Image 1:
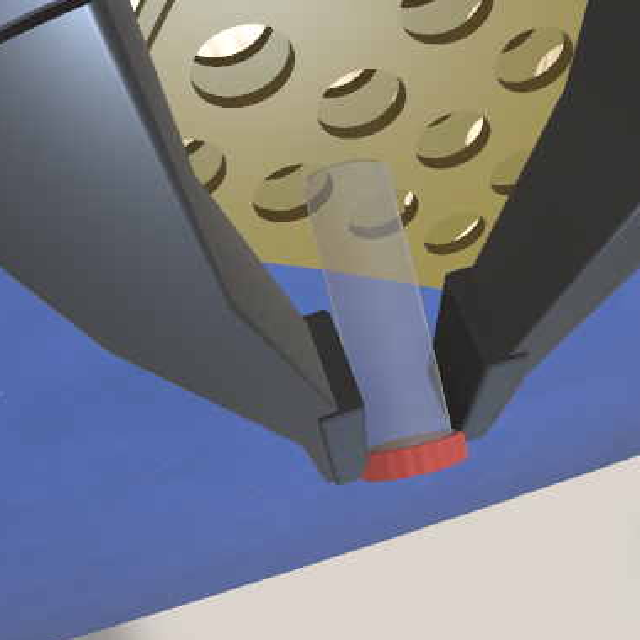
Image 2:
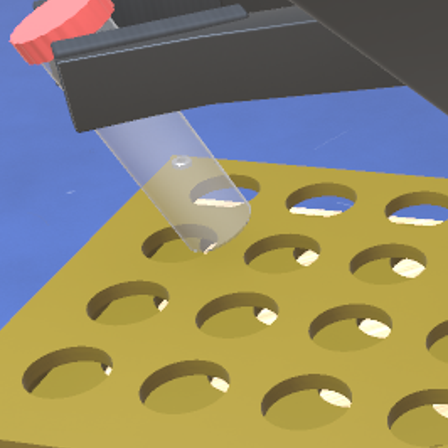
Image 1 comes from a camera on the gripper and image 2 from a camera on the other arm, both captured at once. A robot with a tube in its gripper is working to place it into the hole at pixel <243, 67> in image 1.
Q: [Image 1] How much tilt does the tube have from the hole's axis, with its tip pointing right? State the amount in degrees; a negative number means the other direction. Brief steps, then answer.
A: Tip at x=343, y=174
50 mm back along its center line: x=399, y=397
If it were straight, that would be at x=433, y=368
The difference has a component of 41.5 px left
At about 5.16 px/mm, that's 41.5 / 5.16 = 8.0 mm
Its rear end leans asin(8.0 / 50) = 9° that way, so its tip points right
So: 9
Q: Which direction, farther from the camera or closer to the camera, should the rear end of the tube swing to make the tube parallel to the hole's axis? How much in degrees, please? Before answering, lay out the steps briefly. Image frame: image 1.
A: If it were straight, the tube would be seen about 48° from end-on
It's seen about 71° from end-on
Its rear end leans 71 - 48 = 23° farther from the camera, so its tip points closer to the camera
So: closer, 23°
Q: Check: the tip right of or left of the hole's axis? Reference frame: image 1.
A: right
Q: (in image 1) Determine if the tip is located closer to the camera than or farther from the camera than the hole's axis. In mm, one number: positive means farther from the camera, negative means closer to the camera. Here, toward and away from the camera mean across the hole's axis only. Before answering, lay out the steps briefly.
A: Image 1: tip at x=343, y=174, hole at x=243, y=67
Image 2: tip at x=221, y=229, hole at x=321, y=199
Let g be the gap along the axis, d the offset away from image 1's camera, and s the offset to the right in image 1
s ≈ 8.8 mm
In image 1 it looks 29.9 mm out along the axis: 0.58 g + 0.81 d - 0.05 s = 29.9
In image 2 it looks -4.4 mm out along the axis: 0.88 g - 0.21 d - 0.43 s = -4.4
Solving: g = 7.0 mm, d = 32.4 mm
So: 32.4
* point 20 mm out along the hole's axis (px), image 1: x=270, y=130
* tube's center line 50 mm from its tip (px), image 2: x=97, y=67
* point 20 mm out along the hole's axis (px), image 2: x=312, y=132
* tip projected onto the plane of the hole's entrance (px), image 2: x=226, y=252
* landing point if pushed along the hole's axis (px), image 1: x=334, y=154
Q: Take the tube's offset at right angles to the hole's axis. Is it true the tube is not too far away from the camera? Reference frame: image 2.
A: Yes
